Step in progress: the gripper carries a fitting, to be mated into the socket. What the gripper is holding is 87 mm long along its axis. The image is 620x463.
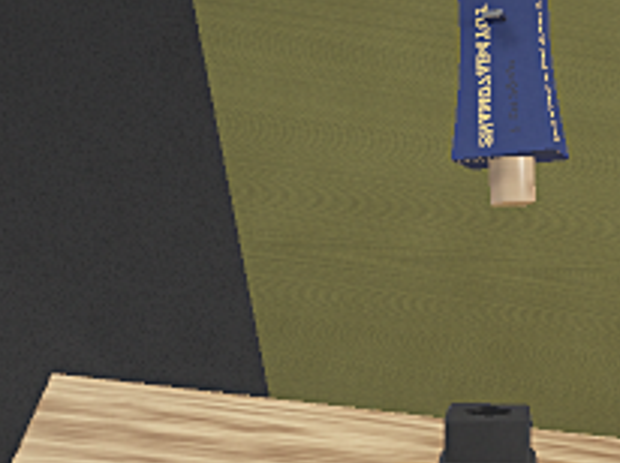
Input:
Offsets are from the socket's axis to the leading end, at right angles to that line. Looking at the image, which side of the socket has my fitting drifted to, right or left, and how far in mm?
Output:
Right, 4.2 mm
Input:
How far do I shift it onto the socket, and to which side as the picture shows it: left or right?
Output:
4.2 mm to the left
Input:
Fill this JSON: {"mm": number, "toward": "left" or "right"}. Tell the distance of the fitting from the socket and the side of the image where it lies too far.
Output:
{"mm": 4.2, "toward": "right"}
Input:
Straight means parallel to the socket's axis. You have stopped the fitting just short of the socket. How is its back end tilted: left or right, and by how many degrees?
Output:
Left, 3.6°
